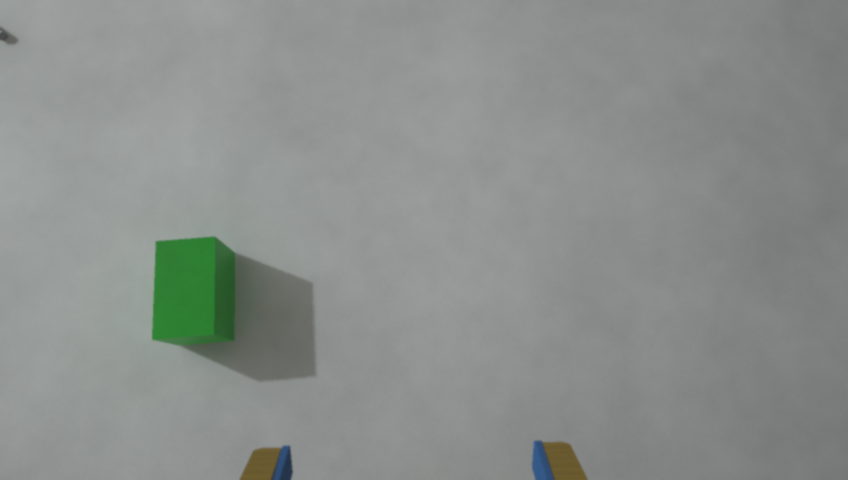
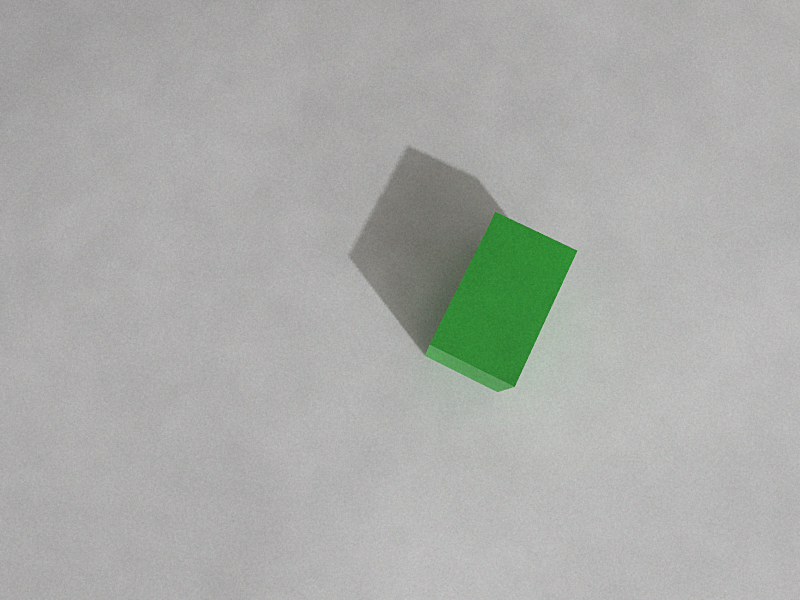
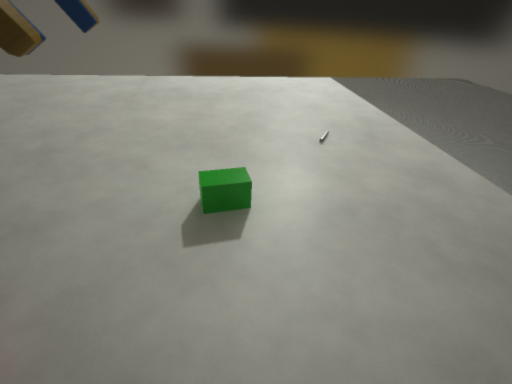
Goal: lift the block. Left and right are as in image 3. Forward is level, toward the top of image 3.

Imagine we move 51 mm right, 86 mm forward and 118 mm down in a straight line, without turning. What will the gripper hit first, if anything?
The block
